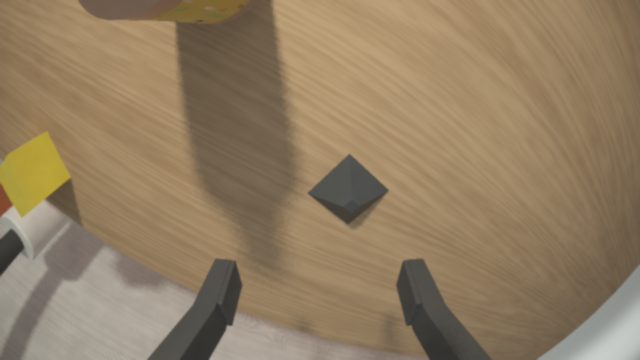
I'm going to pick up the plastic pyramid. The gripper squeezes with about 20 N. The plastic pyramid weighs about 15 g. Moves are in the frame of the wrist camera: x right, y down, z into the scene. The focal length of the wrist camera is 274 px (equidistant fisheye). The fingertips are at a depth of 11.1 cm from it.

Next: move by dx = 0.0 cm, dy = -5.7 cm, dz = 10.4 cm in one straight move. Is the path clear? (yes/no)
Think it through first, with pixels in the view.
Path of the gripper's tip: [319, 275] to [319, 158]
Height above the table: 10.2 cm to -1.7 cm
After 9.7 cm, a finger hits the plastic pyramid at [366, 181].
Answer: no
